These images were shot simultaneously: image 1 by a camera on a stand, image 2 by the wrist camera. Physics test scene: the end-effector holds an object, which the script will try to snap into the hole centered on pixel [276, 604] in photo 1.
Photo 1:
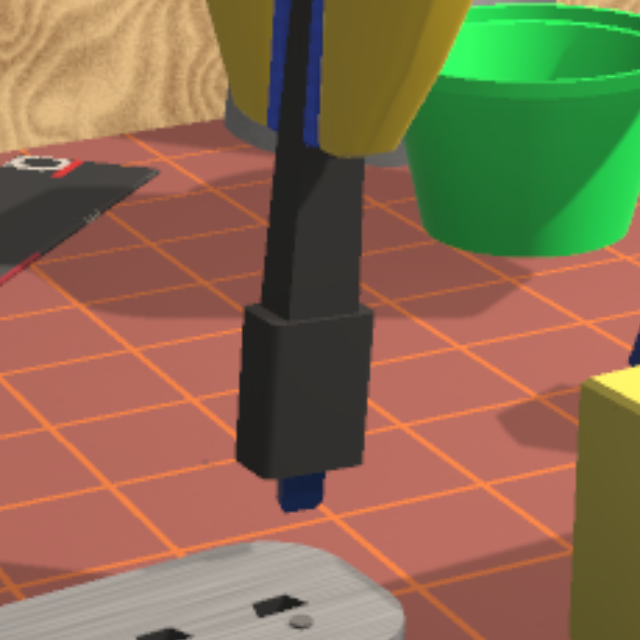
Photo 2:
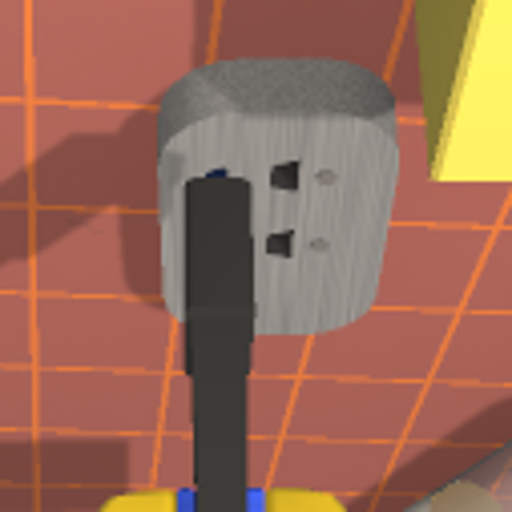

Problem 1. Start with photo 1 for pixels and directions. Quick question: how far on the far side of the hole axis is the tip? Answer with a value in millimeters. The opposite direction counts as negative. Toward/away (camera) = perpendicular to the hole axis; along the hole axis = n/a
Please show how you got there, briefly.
Photo 1: tip at [295, 507], hole at [276, 604]
Photo 2: tip at [216, 179], hole at [284, 176]
Let g be the gap along the axis, d the offset away from photo 1's camera, and s the offset to the right in photo 1
s ≈ 1.8 mm
In photo 1 it looks 8.7 mm out along the axis: 0.89 g + 0.46 d = 8.7
In photo 2 it looks -6.4 mm across the axis (right is positive): -0.81 d + 0.58 s = -6.4
Solving: g = 5.0 mm, d = 9.2 mm
Answer: 9.2
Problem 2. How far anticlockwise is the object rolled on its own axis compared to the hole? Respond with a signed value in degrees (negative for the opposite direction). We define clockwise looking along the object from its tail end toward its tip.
-1
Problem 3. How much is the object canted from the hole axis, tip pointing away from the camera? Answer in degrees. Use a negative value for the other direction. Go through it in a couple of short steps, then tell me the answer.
If it were straight, the object would be seen about 65° from end-on
It's seen about 67° from end-on
Its tail end leans 67 - 65 = 2° further from the camera, so its tip points nearer to the camera
Answer: -2
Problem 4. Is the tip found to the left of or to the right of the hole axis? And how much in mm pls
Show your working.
Tip at [295, 507], hole at [276, 604]
Gap along the axis ≈ 5.1 mm
Pushed straight in, it lands at [295, 557]
Its miss has a component of 20.2 px to the right
Scale that way ≈ 11.25 px/mm
Offset = 20.2 / 11.25 = 1.8 mm
Answer: right, 1.8 mm
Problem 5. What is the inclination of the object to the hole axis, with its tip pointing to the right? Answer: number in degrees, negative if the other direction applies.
-4
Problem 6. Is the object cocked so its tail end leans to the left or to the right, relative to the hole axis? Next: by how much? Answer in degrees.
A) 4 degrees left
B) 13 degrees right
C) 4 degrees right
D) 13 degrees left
C
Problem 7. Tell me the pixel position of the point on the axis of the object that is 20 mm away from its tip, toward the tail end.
[310, 295]
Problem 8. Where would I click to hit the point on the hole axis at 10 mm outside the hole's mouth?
[275, 501]
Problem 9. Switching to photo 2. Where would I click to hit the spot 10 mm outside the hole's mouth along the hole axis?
[287, 261]
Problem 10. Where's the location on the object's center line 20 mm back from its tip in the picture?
[218, 354]
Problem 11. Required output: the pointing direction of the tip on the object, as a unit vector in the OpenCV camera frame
[-0.01, -0.88, 0.47]
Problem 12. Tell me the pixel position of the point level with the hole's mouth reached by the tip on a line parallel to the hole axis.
[215, 136]
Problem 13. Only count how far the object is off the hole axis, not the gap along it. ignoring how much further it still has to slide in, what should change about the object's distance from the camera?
make it farther
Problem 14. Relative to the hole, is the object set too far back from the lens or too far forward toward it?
Too far forward toward the lens, 6.6 mm.
